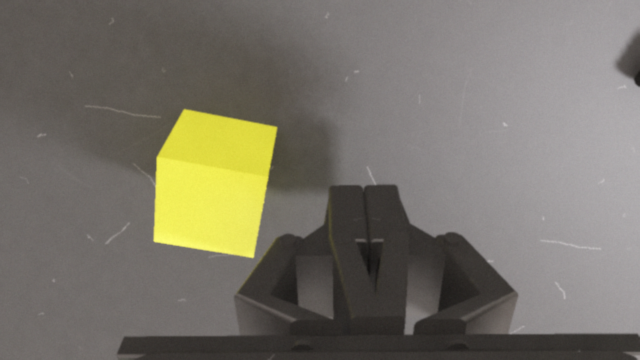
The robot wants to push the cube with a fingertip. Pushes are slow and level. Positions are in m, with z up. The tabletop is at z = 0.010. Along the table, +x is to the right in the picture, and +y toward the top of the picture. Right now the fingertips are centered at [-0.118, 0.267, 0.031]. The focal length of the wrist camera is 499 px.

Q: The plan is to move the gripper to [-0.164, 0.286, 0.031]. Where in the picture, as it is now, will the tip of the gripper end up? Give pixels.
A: [218, 168]

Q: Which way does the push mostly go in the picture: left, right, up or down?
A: left

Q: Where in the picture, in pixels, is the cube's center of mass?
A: [217, 181]

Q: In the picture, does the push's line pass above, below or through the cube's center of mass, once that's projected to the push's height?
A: Above it

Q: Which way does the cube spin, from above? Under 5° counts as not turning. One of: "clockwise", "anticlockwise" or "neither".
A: anticlockwise
